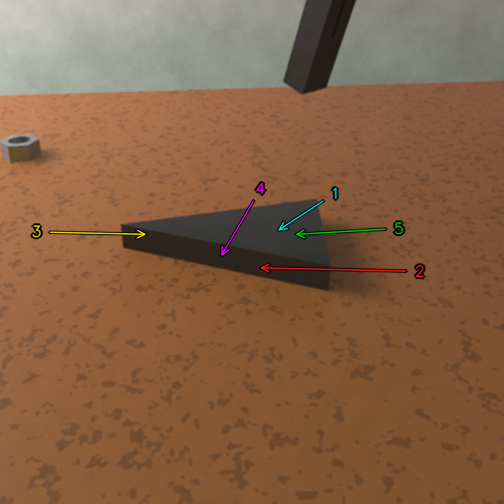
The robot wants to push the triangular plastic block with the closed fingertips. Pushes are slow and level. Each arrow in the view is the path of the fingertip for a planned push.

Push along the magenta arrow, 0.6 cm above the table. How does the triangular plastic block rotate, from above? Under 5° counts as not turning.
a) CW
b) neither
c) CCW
c
